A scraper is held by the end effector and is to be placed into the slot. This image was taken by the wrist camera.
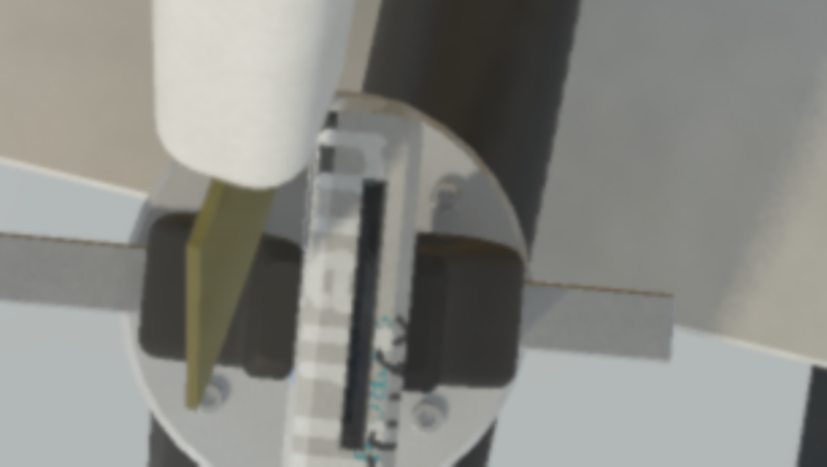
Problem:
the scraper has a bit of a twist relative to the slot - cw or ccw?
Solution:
cw
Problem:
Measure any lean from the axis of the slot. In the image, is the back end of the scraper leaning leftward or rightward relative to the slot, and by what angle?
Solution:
Rightward, 1.6°
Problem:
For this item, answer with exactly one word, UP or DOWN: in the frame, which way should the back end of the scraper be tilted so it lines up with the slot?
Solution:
DOWN
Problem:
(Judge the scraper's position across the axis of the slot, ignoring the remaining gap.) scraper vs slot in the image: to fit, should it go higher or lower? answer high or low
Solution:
low
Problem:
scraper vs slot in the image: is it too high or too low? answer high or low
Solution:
high
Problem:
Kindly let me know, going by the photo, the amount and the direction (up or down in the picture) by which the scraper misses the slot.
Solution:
Up, 1.4 mm
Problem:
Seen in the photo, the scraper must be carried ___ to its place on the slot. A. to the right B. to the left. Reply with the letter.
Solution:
A
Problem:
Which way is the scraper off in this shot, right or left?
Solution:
It's off to the left.
